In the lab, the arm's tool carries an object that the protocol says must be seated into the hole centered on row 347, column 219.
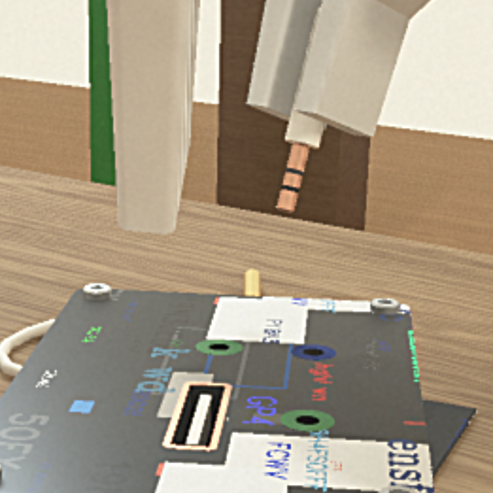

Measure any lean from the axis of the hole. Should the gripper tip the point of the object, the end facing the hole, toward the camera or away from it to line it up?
Away from it
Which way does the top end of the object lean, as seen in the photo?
Right
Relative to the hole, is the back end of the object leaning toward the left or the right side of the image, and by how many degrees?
Toward the right side, 12 degrees
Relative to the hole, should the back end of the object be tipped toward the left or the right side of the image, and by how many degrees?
Toward the left side, 12 degrees
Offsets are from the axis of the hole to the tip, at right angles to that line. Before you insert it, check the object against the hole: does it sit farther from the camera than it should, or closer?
Farther
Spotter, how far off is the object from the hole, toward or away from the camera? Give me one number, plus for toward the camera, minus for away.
-15.3 mm
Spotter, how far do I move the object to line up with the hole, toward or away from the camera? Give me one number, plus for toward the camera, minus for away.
+15.3 mm
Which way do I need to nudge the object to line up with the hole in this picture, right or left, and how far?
Left, 12.2 mm
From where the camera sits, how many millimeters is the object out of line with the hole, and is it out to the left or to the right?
12.2 mm, to the right
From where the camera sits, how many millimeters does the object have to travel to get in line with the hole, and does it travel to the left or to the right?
12.2 mm, to the left
